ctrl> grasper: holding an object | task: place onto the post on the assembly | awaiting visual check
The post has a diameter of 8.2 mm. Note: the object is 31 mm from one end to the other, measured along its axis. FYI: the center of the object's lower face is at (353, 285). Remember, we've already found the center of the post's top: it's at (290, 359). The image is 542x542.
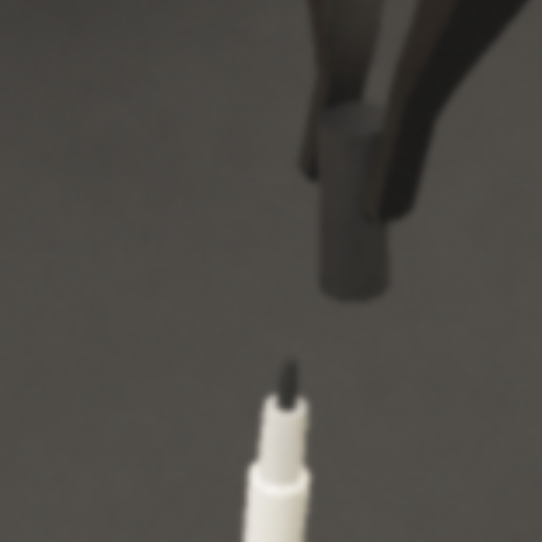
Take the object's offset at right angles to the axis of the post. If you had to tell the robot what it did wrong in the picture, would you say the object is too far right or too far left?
I'd say it's too far right.
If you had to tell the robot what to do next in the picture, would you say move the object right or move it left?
I'd say move it left.
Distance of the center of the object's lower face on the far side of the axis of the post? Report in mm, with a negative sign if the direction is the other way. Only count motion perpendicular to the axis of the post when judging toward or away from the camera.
4
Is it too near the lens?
No
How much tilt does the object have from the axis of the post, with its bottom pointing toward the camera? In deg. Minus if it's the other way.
0
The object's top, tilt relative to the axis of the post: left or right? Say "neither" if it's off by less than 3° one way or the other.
Left
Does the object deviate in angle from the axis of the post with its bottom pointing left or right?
Right
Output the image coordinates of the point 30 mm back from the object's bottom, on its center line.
(357, 124)
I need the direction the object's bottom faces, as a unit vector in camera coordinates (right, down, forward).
[0.05, 0.80, 0.60]
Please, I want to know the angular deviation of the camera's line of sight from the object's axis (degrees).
59°
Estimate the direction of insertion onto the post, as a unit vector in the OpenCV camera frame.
[-0.03, 0.79, 0.62]
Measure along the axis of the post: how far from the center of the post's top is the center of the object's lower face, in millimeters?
14 mm
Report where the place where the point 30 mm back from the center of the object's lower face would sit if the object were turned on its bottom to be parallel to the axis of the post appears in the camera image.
(372, 125)
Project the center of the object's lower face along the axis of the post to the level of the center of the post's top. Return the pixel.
(345, 352)
